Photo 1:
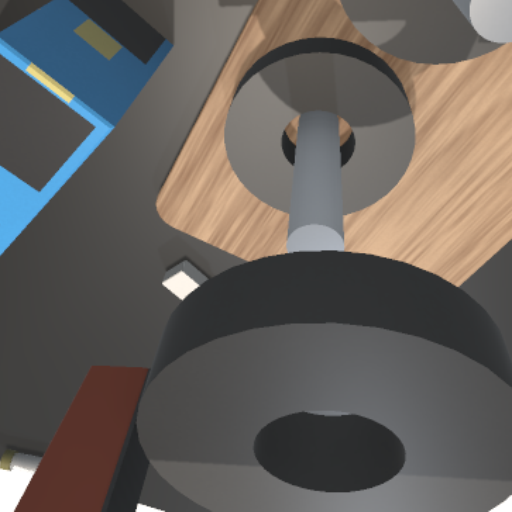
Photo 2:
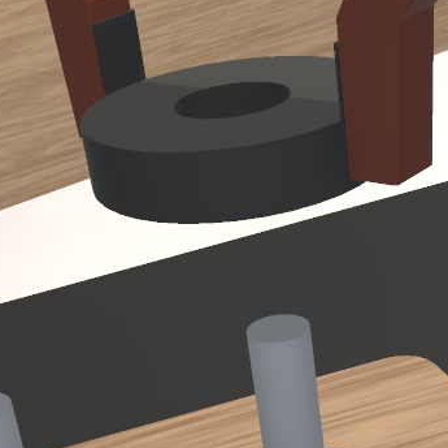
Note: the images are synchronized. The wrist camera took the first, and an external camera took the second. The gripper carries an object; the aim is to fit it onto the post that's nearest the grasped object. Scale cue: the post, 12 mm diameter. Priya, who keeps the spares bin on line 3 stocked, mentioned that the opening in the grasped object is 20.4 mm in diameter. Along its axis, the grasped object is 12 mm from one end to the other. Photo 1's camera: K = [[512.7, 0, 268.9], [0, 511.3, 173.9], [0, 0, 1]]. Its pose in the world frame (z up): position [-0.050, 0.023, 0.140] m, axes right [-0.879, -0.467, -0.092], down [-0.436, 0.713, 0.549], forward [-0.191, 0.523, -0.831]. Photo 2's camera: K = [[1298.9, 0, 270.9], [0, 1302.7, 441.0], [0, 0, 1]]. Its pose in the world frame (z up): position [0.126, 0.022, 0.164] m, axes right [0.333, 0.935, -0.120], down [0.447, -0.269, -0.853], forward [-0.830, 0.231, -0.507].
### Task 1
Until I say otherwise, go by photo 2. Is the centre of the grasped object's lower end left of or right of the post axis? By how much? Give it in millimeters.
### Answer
left, 2.7 mm
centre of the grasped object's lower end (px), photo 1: [327, 377]
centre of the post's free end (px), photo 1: [315, 247]
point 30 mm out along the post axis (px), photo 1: [311, 373]
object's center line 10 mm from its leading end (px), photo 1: [328, 440]
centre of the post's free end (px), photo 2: [277, 328]
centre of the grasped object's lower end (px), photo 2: [241, 166]
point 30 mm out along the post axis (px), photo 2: [257, 174]
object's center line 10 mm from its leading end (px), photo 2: [233, 110]
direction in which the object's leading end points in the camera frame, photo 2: [0.12, 0.85, 0.51]
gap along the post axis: 31.5 mm
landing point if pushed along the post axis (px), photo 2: [263, 328]
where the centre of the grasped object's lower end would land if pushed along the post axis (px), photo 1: [327, 242]

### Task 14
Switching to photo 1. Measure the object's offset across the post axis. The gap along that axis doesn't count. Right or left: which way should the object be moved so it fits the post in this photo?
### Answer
left

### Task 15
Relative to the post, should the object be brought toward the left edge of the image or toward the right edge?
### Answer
It should be brought toward the left edge.
